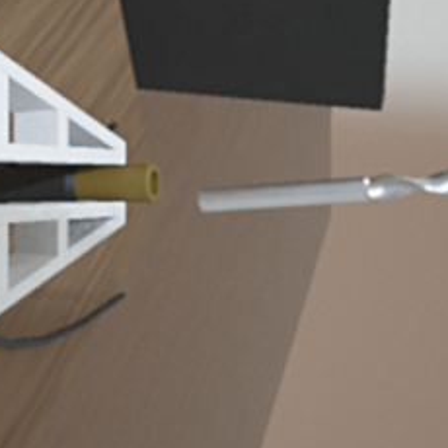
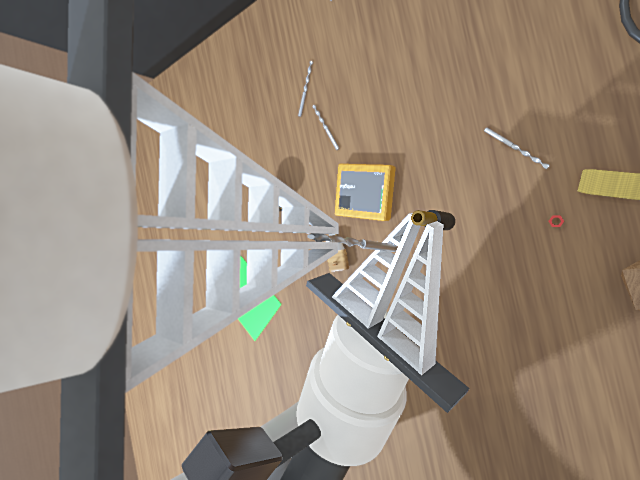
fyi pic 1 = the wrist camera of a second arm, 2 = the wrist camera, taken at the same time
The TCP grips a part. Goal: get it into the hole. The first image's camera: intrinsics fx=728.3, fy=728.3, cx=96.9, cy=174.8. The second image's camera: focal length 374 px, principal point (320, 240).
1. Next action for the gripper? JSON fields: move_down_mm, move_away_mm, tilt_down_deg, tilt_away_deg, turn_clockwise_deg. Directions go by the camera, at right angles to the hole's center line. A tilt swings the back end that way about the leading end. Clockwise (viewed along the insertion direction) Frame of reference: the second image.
{"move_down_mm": -16.6, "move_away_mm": -4.9, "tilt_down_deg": 4, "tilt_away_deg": -3, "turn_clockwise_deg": 0}
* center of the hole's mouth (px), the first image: (154, 182)
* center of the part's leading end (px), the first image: (200, 200)
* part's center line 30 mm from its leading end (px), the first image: (383, 187)
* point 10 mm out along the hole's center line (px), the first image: (201, 182)
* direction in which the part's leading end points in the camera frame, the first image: [-0.92, 0.08, 0.38]
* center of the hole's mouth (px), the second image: (417, 217)
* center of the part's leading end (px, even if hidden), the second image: (394, 248)
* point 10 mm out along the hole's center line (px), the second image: (409, 216)
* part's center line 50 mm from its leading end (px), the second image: (330, 239)
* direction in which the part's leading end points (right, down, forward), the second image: [0.67, 0.09, 0.73]
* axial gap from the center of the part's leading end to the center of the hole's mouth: 14.8 mm
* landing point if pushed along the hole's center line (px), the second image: (407, 248)
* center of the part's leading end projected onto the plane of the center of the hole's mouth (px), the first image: (122, 199)
